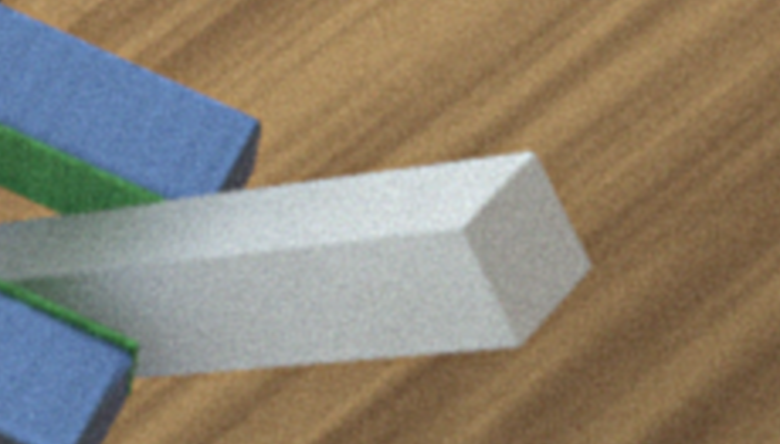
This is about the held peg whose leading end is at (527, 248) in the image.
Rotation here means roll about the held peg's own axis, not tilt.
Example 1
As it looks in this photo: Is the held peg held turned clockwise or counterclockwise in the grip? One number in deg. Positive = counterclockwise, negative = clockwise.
-17
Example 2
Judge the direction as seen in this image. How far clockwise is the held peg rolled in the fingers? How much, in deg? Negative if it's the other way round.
17
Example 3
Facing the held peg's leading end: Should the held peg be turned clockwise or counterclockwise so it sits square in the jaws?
counterclockwise
